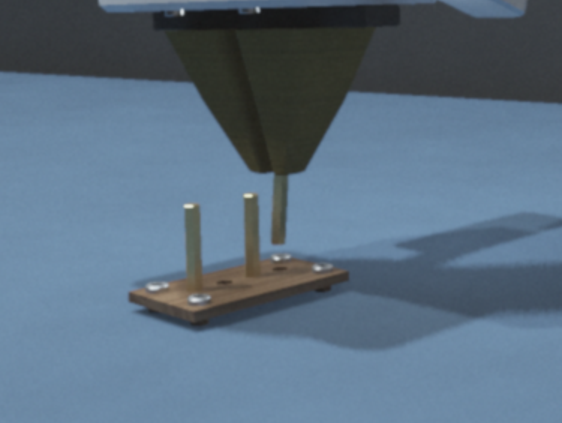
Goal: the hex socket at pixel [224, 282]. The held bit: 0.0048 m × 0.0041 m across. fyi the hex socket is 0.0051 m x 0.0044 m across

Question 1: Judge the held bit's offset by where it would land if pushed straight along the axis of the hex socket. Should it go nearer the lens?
Yes

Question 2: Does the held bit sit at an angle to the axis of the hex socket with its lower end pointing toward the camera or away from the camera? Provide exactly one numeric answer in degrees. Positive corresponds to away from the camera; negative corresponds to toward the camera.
5

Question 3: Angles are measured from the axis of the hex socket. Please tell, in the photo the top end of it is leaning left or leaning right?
right

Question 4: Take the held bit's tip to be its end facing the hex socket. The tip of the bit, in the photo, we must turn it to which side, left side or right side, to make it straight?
right

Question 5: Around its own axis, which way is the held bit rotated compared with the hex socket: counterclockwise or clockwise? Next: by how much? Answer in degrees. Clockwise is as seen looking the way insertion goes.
Unclear from this view: probably between 21° clockwise and 22° counterclockwise. A closer look or another angle would help.
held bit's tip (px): (277, 243)
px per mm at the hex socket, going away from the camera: 0.9
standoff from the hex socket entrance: 8 mm
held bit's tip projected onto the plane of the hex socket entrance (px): (278, 270)
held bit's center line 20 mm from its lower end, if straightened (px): (276, 177)
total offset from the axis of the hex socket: 18 mm
